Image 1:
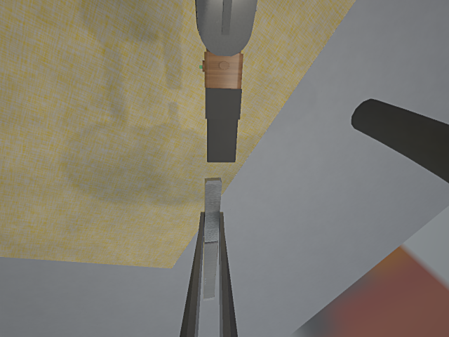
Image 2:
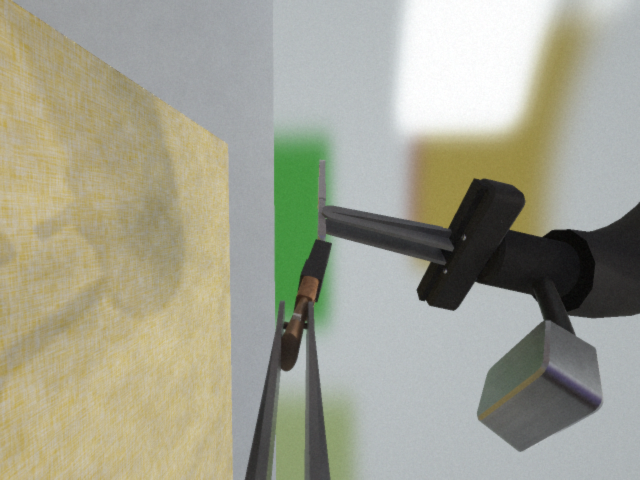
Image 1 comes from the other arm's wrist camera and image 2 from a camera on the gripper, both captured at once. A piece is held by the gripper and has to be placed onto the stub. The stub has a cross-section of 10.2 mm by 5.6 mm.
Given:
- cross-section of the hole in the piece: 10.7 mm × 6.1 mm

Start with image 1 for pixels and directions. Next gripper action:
Swing the piece's rear end 10° towards the camera, pivoting on its leading end. Roll it 5° counterclockwise, as seen from its rear end. Shift the piece 3.8 mm left. Then push it straight on.
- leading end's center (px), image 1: (220, 158)
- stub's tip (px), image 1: (213, 179)
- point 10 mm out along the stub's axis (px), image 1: (213, 166)
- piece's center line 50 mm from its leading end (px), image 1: (223, 61)
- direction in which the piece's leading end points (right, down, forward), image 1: [-0.04, 0.90, 0.44]
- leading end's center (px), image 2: (321, 250)
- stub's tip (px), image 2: (321, 242)
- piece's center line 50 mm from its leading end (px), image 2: (304, 303)
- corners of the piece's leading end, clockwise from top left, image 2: (315, 238), (332, 242), (328, 261), (312, 257)
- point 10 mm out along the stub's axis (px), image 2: (321, 250)
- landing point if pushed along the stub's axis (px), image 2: (322, 238)
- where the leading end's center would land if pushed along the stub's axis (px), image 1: (219, 178)
